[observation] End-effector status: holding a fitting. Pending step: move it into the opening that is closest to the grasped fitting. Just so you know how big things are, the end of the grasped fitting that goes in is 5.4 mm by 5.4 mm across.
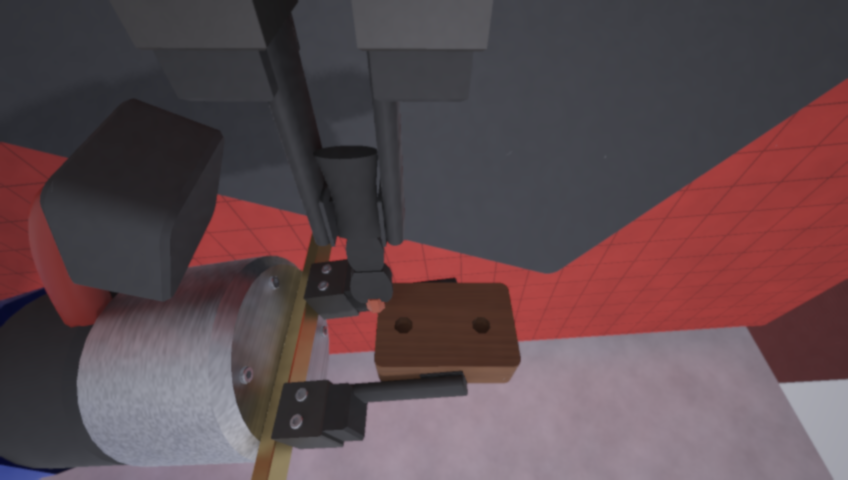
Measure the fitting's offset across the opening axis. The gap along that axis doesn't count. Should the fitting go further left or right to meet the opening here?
right
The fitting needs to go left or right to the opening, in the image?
Right
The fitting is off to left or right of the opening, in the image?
Left
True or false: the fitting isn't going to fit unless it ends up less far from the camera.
True
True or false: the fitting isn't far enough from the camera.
False
